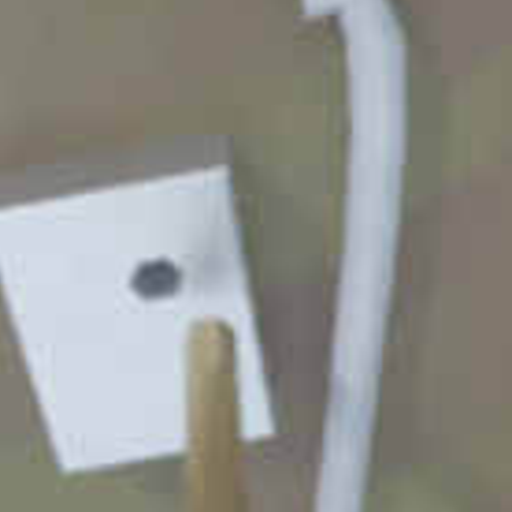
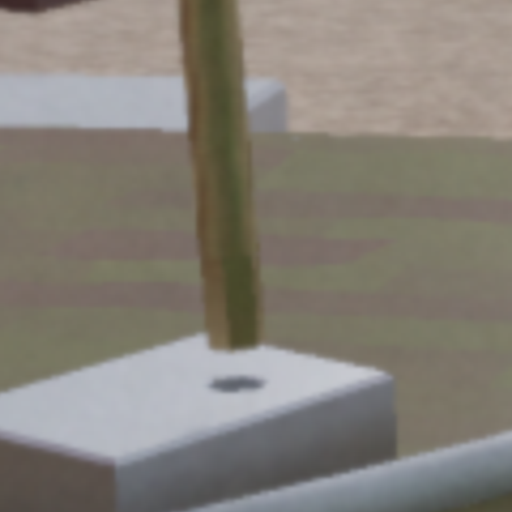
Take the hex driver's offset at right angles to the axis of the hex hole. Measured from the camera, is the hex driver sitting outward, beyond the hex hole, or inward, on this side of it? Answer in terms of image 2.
Inward

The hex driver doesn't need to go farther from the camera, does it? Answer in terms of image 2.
Yes, it does.

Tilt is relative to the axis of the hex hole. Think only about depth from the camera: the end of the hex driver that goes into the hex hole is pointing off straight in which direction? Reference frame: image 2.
Toward the camera

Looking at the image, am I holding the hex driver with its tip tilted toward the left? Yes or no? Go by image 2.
No

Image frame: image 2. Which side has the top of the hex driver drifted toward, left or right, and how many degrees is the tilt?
Left, 2.1°
